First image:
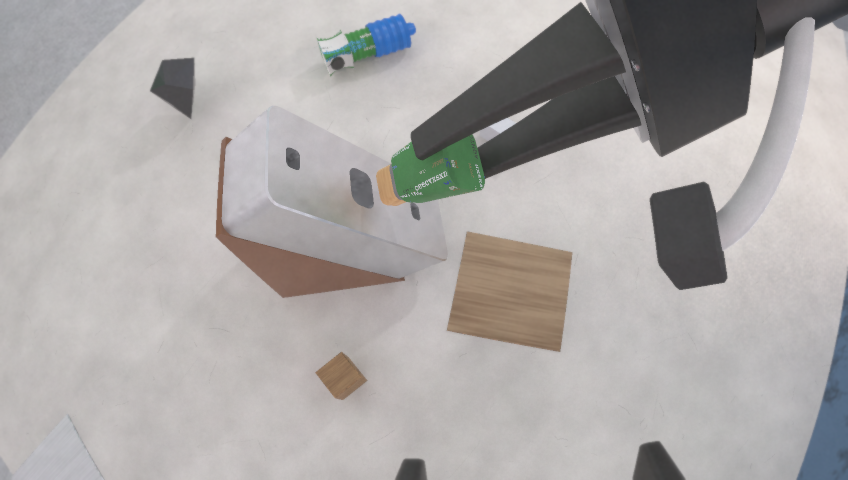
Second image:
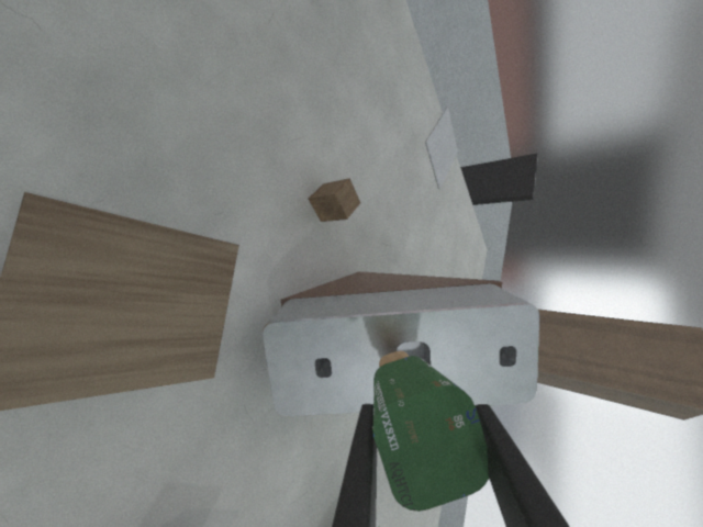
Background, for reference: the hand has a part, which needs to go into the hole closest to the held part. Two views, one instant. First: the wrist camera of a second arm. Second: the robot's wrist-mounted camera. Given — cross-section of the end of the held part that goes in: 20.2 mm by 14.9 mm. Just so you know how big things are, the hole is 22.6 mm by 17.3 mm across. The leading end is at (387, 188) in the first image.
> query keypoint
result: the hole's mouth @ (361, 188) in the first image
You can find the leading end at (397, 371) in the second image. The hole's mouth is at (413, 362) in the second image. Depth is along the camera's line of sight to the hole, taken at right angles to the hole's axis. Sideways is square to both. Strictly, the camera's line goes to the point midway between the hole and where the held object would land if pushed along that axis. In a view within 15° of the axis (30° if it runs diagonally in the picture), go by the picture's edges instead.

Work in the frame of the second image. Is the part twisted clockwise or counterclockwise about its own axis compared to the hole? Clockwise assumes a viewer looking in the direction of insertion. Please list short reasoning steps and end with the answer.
Across its leading end, its midline runs from (383, 376) to (411, 367)
Matched to the hole, that would run from (382, 373) to (411, 370)
So it's rolled about 12° counterclockwise
=> counterclockwise
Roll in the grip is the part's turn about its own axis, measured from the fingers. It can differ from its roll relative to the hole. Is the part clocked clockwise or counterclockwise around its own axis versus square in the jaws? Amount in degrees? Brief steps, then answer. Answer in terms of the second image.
Across its leading end, its midline runs from (383, 376) to (411, 367)
Square in the fingers, that would run from (382, 373) to (411, 370)
So it's rolled about 13° counterclockwise
=> counterclockwise, 13°
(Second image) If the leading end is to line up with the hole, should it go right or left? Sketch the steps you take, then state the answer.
Leading end at (397, 371), hole at (413, 362)
Gap along the axis ≈ 9.6 mm
Pushed straight in, it lands at (394, 361)
Its miss has a component of 18.2 px left
Scale that way ≈ 1.94 px/mm
Offset = 18.2 / 1.94 = 9.4 mm
=> right
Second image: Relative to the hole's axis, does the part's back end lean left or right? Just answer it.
right
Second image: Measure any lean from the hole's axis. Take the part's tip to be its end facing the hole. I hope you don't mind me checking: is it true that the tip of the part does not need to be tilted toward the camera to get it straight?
No
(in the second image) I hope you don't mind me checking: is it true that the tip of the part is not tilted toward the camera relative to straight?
Yes
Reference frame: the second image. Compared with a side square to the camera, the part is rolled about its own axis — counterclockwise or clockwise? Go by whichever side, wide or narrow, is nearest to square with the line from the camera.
clockwise
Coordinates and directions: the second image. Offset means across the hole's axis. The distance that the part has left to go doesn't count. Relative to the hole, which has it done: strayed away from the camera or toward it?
toward
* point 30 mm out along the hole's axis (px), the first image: (404, 164)
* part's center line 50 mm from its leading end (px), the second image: (432, 447)
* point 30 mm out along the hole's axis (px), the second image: (427, 401)
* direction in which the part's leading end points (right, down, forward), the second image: [-0.04, -0.06, 1.00]
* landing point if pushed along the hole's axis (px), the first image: (374, 195)
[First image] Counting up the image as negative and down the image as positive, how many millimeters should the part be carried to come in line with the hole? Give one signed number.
-6.7 mm
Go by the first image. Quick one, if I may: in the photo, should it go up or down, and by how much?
Up, 6.7 mm
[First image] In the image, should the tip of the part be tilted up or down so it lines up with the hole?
down
